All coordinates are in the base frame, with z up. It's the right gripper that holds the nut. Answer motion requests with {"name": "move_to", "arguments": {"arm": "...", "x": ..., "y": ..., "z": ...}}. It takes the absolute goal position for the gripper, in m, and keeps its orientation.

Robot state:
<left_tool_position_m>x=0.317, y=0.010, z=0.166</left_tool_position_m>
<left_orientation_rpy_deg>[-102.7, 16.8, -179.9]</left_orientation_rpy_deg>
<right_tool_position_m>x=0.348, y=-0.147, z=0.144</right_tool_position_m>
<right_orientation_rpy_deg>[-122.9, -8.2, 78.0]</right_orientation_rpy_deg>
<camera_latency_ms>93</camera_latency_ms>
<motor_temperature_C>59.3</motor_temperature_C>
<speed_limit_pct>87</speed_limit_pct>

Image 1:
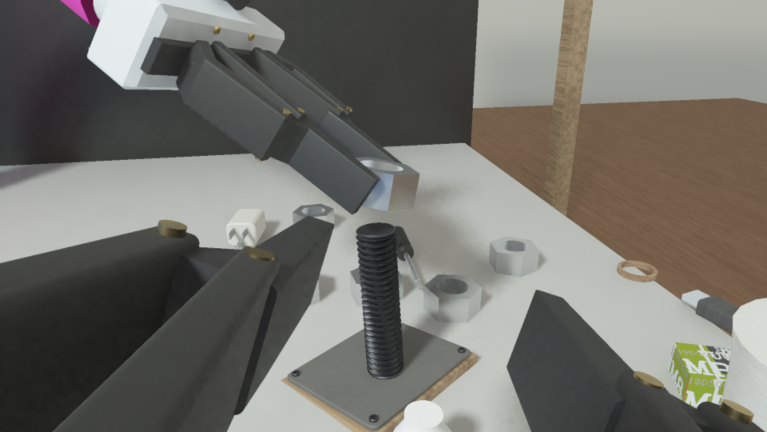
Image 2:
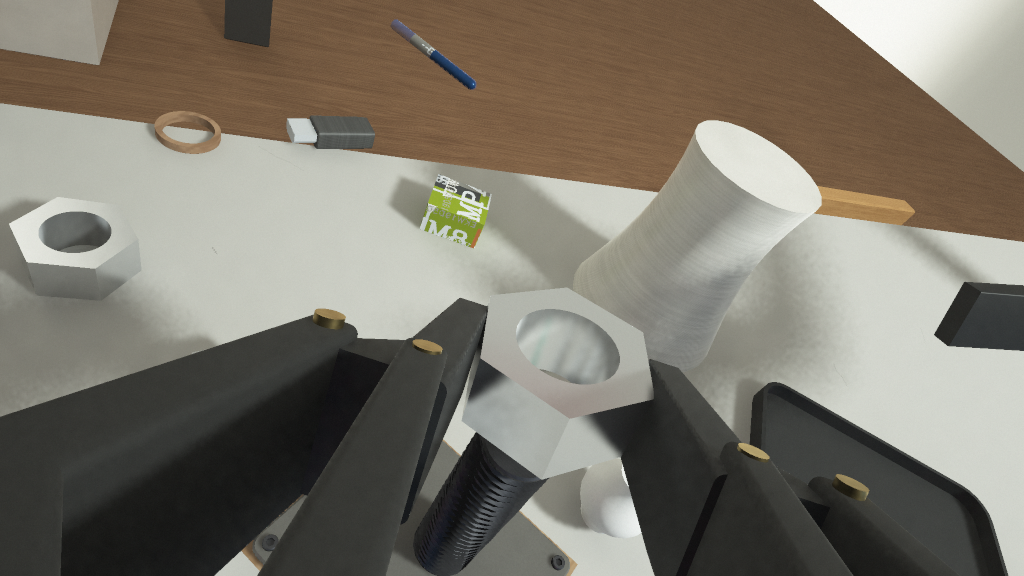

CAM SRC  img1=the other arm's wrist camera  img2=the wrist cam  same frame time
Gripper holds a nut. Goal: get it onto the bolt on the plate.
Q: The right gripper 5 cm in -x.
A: {"name": "move_to", "arguments": {"arm": "right", "x": 0.298, "y": -0.147, "z": 0.144}}
